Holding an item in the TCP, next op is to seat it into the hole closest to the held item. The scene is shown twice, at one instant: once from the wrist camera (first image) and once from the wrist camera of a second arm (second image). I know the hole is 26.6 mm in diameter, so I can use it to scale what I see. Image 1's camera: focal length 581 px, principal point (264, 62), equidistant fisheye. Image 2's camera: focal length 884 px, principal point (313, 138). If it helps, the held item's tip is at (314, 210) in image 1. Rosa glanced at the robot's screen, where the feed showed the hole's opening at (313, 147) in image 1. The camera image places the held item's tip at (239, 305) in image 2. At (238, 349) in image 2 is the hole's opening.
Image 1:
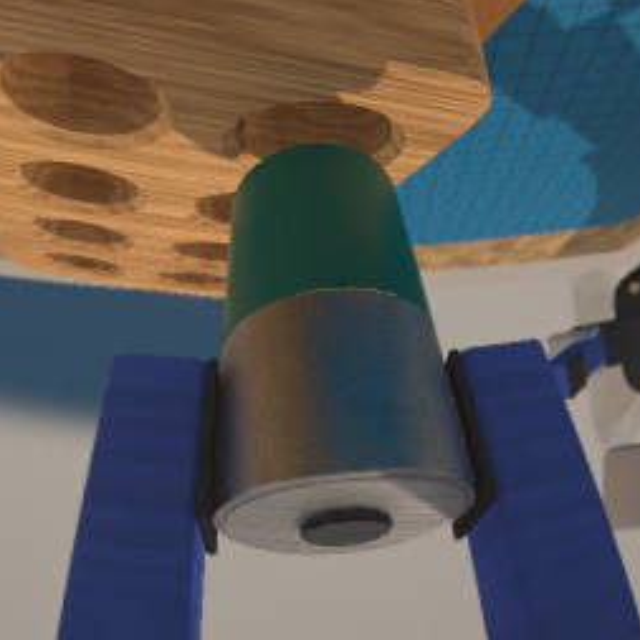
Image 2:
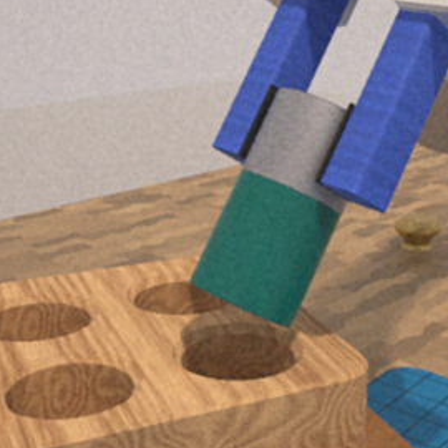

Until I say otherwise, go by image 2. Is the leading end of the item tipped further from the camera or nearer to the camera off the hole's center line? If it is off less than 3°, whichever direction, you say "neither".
nearer

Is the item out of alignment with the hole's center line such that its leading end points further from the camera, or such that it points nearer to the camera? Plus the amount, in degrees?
19.3° nearer

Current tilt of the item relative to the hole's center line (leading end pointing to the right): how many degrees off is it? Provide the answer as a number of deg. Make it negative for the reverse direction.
-24.5

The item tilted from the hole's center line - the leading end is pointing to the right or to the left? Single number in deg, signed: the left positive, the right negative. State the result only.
24.5

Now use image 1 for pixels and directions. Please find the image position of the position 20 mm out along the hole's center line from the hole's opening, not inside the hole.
(313, 265)

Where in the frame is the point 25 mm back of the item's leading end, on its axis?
(328, 336)

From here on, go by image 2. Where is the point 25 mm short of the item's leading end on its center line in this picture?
(284, 206)

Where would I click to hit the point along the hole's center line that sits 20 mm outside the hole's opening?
(239, 268)

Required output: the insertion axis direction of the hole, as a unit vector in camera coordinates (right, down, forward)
[-0.03, 0.98, 0.21]

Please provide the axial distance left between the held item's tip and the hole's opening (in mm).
11.1

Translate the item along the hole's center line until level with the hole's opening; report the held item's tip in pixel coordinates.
(239, 349)

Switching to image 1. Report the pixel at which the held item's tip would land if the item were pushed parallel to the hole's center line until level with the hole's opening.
(314, 147)
